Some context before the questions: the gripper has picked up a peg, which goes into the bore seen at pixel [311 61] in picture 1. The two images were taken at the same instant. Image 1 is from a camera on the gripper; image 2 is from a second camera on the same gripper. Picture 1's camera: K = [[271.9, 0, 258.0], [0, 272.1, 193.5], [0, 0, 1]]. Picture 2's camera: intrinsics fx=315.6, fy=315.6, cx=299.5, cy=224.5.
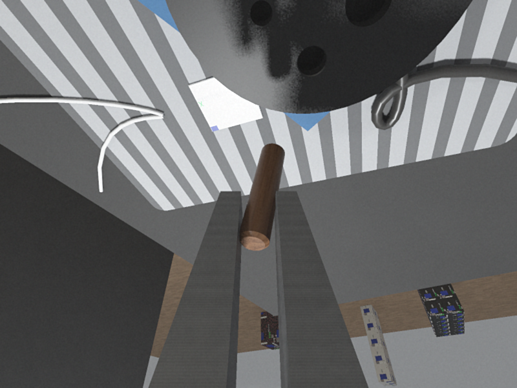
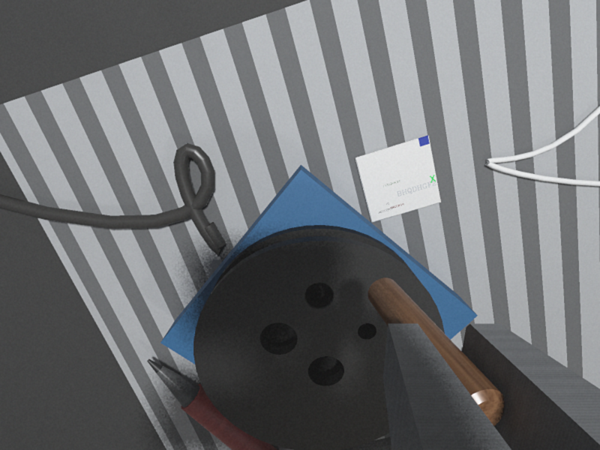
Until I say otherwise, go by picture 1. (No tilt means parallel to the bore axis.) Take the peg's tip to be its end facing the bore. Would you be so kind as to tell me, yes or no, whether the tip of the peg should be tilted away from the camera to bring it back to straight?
No

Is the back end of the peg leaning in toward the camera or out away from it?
toward

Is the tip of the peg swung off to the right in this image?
Yes.

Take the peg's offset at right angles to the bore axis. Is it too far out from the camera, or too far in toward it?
Too far out from the camera, 15.9 mm.

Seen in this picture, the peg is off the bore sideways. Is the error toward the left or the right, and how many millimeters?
Toward the left, 20.1 mm

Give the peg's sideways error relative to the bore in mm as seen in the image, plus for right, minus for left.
-20.1 mm

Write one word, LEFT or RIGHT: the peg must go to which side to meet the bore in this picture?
RIGHT
